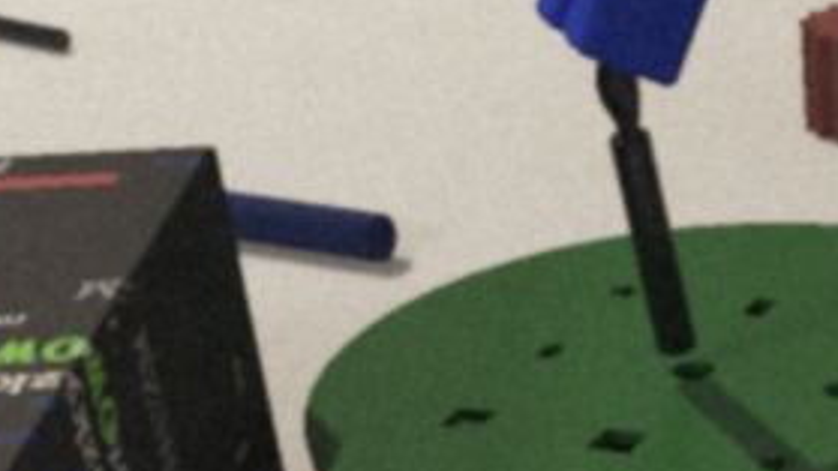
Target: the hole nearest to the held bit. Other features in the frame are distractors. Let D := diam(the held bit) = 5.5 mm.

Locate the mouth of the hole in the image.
[692, 370]
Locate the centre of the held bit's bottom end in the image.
[677, 349]
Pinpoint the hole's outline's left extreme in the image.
[670, 371]
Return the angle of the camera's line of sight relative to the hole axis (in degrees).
66
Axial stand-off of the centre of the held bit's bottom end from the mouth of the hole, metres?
0.0038 m
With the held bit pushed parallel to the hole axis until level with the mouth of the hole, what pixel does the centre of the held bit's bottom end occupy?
[680, 375]
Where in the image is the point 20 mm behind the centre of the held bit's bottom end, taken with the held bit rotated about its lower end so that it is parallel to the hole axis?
[664, 204]
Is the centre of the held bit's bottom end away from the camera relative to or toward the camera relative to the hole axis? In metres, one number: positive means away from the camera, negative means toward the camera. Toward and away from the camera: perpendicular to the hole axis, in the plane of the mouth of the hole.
-0.0014
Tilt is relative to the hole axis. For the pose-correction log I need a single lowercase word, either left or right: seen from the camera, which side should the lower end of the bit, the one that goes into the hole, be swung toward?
left
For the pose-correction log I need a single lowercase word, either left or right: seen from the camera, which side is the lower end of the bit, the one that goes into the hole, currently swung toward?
right
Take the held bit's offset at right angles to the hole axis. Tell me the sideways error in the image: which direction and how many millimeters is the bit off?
Left, 1.8 mm
